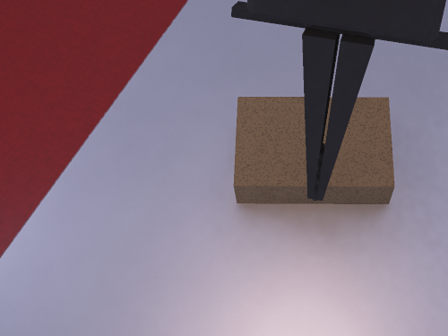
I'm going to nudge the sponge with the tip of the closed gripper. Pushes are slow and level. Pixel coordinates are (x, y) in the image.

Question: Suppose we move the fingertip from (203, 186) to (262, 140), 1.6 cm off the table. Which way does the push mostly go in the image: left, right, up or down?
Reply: right

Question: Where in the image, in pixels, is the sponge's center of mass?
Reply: (312, 150)

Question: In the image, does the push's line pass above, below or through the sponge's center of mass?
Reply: Above it

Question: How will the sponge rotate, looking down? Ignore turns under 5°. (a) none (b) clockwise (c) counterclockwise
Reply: b
